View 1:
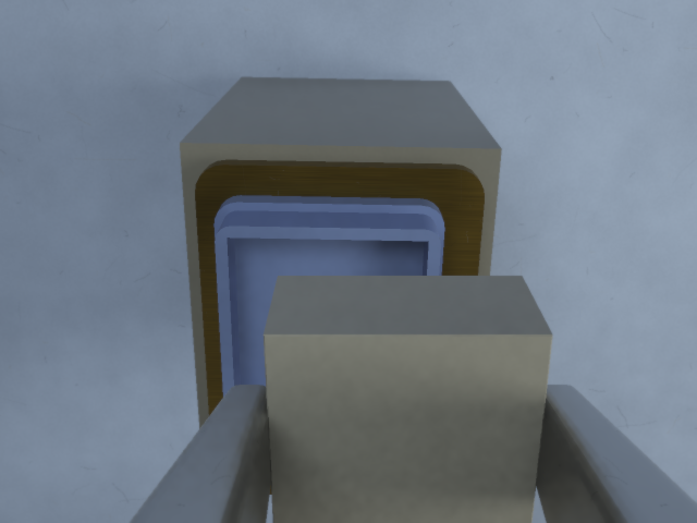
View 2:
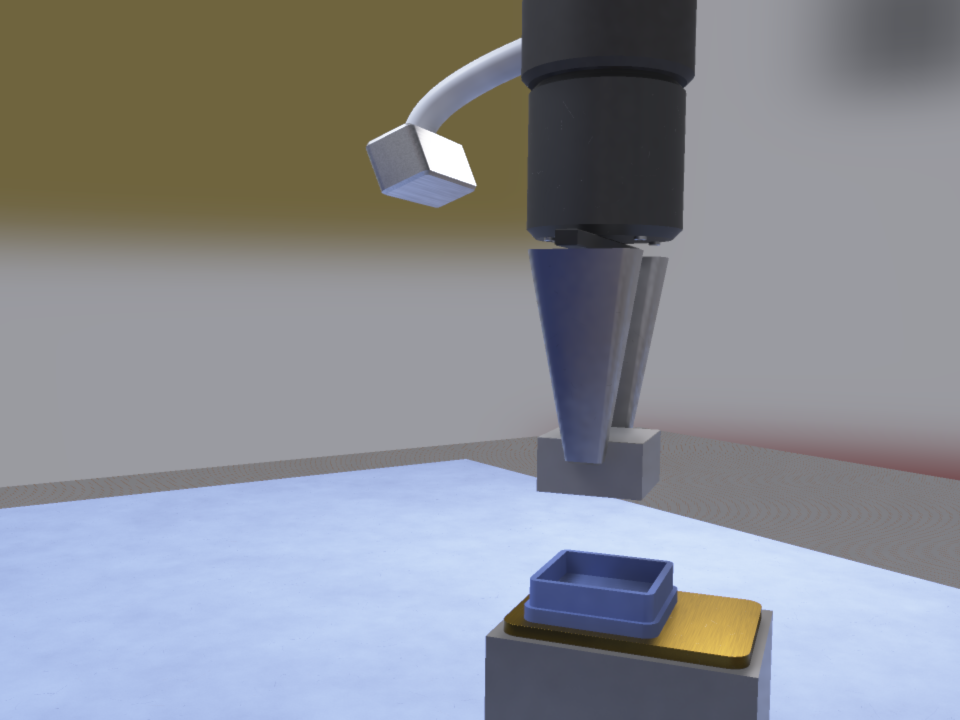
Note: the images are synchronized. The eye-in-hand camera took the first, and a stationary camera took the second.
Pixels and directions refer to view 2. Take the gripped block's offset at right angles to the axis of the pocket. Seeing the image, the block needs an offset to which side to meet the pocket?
The right

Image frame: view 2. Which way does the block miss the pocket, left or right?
left

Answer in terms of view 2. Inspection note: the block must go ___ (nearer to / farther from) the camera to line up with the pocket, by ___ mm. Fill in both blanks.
Nearer to, 15 mm

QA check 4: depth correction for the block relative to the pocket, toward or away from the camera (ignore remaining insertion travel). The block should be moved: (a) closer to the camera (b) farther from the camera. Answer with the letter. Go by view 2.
a
